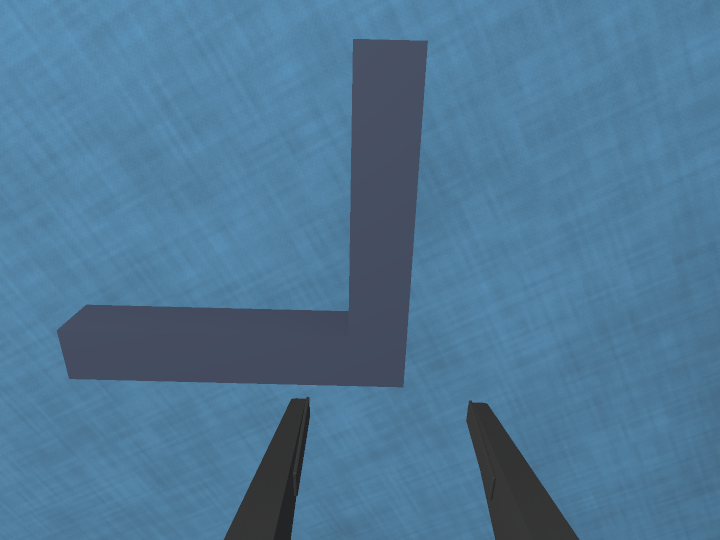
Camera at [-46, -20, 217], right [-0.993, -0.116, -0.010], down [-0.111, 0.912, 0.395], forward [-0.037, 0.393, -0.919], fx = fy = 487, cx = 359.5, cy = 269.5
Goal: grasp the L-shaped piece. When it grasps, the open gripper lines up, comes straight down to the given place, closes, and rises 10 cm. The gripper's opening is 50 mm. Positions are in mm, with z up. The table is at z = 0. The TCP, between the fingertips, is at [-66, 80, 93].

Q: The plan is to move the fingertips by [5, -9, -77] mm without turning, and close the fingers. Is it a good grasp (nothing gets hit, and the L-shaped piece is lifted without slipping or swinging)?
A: Yes

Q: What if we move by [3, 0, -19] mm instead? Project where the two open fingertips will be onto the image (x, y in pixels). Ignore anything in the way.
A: [306, 370] and [448, 373]

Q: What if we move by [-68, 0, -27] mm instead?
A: [497, 378] and [631, 381]
